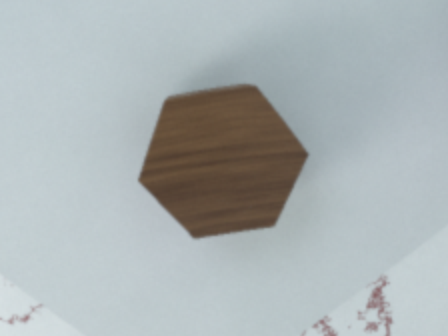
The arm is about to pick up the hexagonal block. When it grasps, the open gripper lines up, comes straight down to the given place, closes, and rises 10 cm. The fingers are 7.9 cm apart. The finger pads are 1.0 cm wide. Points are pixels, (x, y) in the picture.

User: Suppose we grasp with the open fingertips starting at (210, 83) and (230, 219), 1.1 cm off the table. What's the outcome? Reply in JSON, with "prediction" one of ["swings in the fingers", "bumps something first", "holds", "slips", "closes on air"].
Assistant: {"prediction": "holds"}
